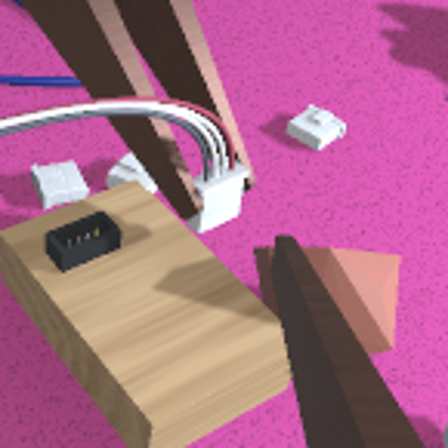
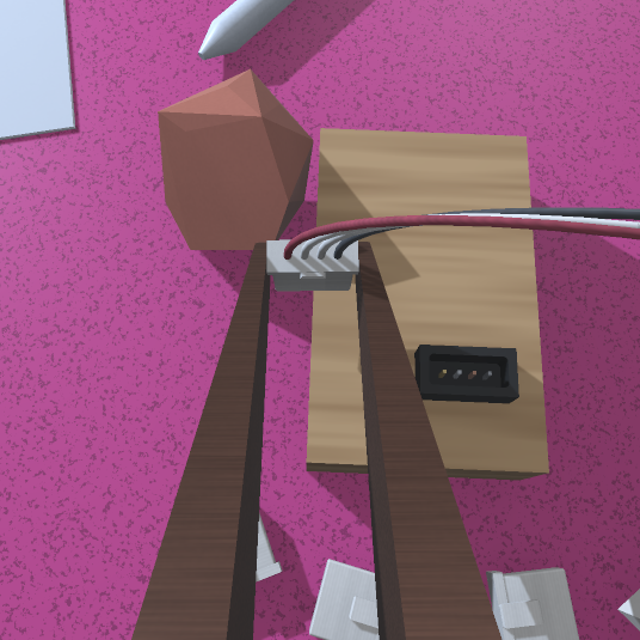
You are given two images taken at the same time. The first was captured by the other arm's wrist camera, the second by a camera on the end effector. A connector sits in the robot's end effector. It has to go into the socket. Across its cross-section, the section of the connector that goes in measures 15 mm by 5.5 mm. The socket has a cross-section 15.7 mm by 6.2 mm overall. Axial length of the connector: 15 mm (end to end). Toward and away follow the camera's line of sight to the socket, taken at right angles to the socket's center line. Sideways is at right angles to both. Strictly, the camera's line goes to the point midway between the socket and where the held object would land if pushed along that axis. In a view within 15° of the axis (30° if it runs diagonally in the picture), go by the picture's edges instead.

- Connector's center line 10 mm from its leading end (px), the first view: [216, 191]
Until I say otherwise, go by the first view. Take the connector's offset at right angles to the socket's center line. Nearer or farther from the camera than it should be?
farther
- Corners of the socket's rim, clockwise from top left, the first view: [53, 234], [101, 215], [113, 228], [64, 248]
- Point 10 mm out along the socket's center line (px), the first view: [84, 204]
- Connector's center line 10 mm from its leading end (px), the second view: [312, 264]
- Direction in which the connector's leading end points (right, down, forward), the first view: [-0.01, 0.73, 0.69]
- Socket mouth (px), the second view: [468, 370]
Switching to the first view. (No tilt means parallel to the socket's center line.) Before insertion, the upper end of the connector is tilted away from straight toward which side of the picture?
Left
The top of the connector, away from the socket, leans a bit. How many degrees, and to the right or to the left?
2.8° to the left
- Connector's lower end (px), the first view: [212, 220]
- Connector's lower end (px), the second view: [312, 277]
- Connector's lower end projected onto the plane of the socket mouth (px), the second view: [312, 283]
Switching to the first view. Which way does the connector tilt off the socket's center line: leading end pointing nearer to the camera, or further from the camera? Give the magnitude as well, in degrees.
4.1° nearer
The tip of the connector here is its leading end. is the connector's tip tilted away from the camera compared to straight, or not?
no
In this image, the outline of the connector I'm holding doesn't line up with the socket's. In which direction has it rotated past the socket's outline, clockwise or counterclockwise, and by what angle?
Counterclockwise, 2.8°.
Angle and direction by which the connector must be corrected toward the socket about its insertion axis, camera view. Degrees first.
2.8° clockwise
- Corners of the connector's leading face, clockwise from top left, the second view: [275, 265], [349, 264], [350, 290], [275, 291]
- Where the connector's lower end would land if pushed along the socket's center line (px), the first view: [210, 229]
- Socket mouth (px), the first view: [83, 231]
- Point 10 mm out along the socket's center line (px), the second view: [480, 358]
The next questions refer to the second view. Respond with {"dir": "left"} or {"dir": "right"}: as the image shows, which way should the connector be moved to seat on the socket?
{"dir": "right"}
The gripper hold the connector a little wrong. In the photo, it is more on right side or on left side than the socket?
Left side
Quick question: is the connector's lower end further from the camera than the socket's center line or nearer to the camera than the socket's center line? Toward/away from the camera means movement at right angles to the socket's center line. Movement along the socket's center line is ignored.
Further
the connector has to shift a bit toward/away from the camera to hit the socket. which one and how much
toward, 4.5 mm
